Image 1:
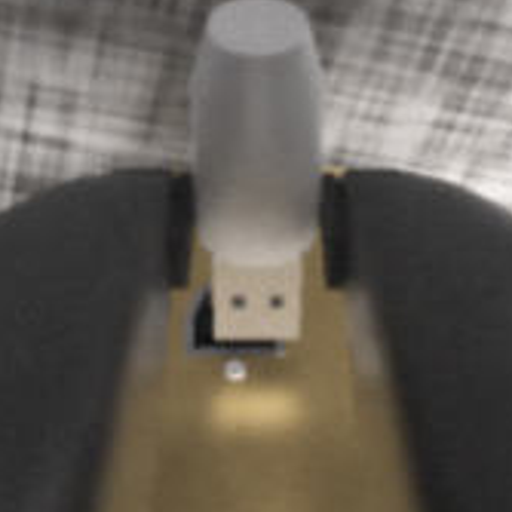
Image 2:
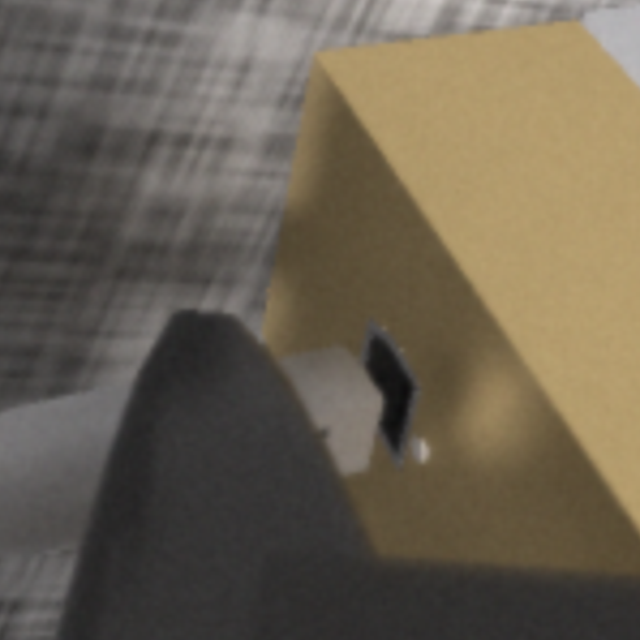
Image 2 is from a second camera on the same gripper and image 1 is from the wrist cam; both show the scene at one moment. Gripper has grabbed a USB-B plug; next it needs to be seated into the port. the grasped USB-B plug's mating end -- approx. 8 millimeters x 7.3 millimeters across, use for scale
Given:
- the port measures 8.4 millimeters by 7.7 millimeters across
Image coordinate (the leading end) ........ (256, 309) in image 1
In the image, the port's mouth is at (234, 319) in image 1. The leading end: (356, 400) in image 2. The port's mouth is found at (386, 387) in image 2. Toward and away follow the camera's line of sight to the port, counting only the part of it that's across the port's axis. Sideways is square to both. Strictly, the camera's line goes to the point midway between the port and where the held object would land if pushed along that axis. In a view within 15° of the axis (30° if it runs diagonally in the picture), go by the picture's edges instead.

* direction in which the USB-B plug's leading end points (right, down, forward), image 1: [0.00, 0.67, 0.74]
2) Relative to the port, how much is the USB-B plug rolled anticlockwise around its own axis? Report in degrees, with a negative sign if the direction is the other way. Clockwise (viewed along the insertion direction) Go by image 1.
-1
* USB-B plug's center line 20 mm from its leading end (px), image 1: (257, 164)
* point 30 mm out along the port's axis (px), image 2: (47, 454)
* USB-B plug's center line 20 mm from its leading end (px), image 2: (132, 455)
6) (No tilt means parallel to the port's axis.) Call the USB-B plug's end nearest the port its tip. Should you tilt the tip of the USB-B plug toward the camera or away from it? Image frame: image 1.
toward
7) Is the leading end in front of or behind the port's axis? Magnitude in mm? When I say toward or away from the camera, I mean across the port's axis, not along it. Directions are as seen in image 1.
2.6 mm in front
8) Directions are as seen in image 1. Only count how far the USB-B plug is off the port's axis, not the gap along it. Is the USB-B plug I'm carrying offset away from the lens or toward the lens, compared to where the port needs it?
It's offset toward the lens.
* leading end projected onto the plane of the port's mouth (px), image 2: (404, 391)
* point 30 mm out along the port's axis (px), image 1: (229, 86)
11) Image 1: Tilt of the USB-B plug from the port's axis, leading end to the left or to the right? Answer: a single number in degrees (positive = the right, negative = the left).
0
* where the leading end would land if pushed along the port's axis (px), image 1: (256, 338)
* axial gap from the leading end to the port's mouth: 4.4 mm
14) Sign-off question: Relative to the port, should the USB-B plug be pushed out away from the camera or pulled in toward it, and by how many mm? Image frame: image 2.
Out away from the camera, 3.4 mm
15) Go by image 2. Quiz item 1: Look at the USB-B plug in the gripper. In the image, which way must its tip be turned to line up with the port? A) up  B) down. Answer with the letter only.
B
